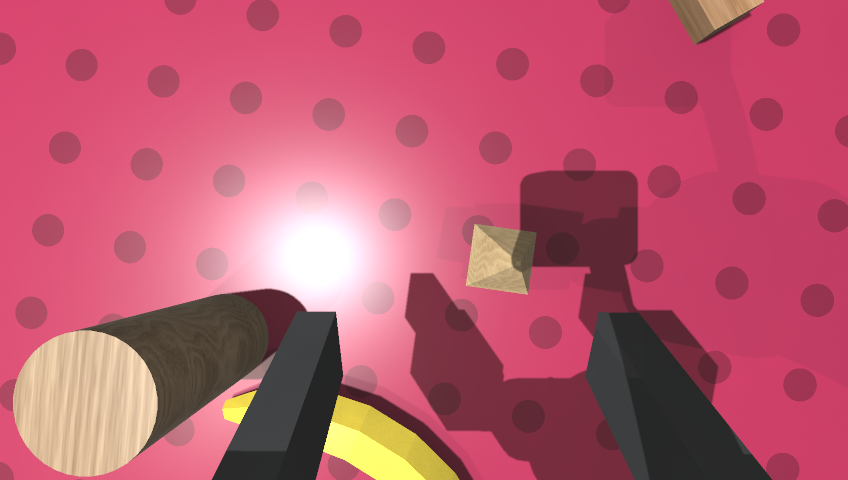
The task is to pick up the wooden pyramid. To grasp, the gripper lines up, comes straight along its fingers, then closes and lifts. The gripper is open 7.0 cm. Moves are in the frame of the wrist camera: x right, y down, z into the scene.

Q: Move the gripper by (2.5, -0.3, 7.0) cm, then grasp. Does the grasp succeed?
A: No.

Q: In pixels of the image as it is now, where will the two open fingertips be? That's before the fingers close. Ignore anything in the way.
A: (427, 295) and (582, 295)

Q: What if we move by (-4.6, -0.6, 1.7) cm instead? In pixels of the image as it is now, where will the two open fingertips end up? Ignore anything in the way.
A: (210, 311) and (426, 311)

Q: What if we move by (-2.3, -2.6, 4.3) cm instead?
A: (305, 245) and (485, 245)
